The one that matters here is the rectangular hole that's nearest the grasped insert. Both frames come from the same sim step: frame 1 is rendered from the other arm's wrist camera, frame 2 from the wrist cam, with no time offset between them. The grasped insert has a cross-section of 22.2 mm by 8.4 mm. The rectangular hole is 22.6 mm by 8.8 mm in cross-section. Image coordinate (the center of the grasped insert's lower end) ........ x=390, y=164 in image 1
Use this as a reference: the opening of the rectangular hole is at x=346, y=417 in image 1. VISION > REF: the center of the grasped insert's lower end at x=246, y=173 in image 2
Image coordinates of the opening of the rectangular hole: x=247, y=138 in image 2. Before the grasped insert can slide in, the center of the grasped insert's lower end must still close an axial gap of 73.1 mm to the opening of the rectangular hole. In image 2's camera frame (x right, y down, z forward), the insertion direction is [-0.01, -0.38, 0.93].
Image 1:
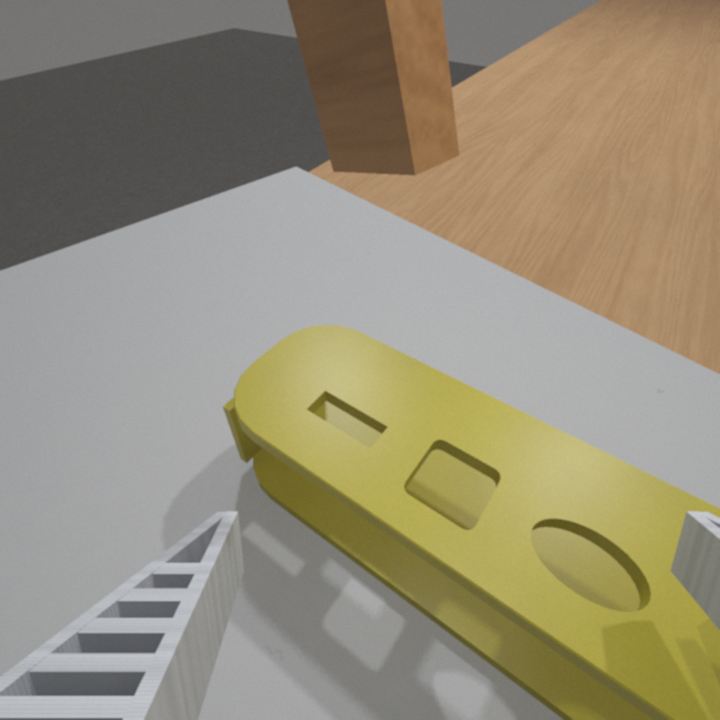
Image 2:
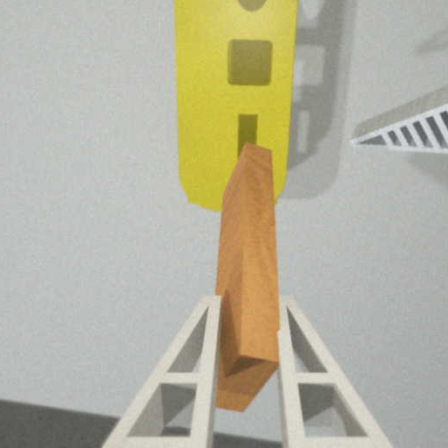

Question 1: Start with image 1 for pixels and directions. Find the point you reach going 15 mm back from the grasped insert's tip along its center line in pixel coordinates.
x=368, y=53
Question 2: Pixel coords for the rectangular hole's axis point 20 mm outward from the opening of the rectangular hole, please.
x=345, y=370
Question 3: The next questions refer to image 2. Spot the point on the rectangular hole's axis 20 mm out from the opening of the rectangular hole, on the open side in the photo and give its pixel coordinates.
x=247, y=151
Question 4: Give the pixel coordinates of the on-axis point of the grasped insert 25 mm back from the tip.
x=245, y=229
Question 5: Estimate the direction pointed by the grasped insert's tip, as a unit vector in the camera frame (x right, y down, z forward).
[0.01, -0.65, 0.76]
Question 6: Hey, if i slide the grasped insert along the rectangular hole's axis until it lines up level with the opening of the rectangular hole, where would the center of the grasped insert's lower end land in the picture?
x=245, y=119
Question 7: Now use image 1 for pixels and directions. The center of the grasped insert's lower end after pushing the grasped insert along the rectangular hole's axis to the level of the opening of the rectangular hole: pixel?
x=374, y=429
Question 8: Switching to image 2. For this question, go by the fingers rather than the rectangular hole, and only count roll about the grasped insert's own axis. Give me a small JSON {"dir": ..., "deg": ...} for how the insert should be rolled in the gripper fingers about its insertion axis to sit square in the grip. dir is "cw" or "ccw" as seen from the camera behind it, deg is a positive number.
{"dir": "ccw", "deg": 20}
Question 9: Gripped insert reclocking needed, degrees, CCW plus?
+20°
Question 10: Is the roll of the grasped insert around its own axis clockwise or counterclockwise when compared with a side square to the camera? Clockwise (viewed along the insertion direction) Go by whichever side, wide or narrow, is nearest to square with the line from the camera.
Clockwise
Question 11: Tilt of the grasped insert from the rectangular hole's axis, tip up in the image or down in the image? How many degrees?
19° up
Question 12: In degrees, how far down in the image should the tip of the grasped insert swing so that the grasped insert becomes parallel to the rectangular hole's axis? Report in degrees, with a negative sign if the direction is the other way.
19
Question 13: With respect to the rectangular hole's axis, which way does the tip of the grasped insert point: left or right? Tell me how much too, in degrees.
1° right
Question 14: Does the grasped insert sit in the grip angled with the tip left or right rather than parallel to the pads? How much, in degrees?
1° right
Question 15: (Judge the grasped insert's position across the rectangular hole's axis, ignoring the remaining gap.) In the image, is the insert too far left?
Yes
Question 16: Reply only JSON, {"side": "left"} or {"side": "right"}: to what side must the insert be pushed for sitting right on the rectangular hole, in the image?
{"side": "right"}
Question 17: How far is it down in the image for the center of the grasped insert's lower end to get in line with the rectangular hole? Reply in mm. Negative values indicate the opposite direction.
8.8
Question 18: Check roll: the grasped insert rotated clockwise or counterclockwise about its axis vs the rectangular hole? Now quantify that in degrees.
18° clockwise
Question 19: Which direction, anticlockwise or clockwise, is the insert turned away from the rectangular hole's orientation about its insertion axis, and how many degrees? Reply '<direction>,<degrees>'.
clockwise,18
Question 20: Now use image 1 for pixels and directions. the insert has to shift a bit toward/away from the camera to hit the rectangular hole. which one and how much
away, 3.9 mm
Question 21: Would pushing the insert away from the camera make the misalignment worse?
No
